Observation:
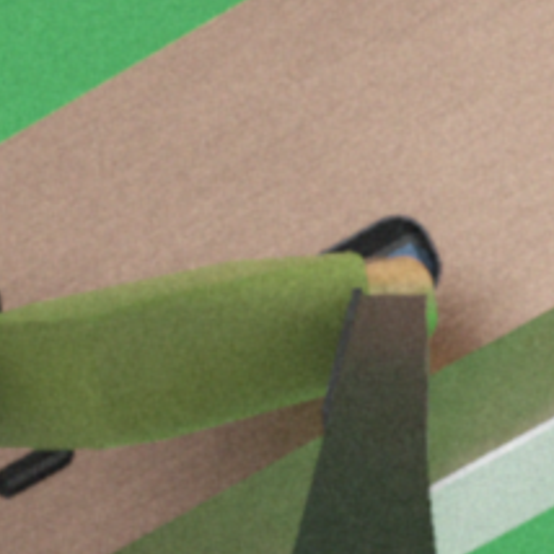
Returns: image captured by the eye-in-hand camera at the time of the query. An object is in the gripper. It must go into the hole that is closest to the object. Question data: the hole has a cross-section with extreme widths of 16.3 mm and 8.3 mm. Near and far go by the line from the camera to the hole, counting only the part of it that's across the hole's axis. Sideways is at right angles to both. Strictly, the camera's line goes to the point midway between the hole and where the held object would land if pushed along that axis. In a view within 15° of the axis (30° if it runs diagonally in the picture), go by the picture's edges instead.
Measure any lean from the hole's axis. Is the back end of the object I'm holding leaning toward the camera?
No.
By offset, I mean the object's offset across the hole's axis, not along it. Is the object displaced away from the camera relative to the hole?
No
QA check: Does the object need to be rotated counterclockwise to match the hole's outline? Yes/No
Yes
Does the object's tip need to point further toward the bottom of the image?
Yes
